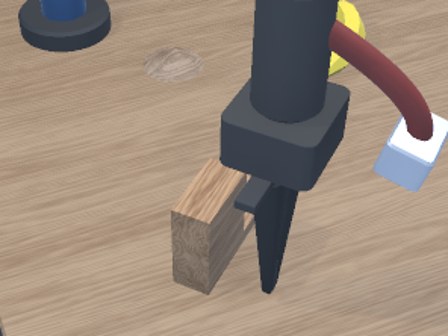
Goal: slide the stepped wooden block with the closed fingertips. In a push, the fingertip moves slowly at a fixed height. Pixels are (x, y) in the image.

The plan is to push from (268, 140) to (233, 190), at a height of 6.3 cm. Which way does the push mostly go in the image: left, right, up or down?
down

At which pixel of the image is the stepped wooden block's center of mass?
(217, 220)

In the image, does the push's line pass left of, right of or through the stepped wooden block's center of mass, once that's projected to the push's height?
Right of it

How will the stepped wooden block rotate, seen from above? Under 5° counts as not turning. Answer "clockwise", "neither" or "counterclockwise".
clockwise
